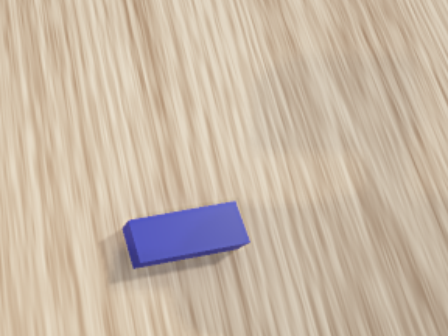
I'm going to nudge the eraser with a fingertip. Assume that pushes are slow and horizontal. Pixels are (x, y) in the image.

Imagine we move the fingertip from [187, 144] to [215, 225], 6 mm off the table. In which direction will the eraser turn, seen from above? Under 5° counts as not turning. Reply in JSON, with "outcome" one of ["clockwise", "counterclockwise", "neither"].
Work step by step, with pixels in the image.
In the image, it goes mostly down.
The center of mass is at [184, 235].
The push's line passes right of the center of mass.
Pushing down, right of the center of mass, turns it clockwise.
Answer: {"outcome": "clockwise"}
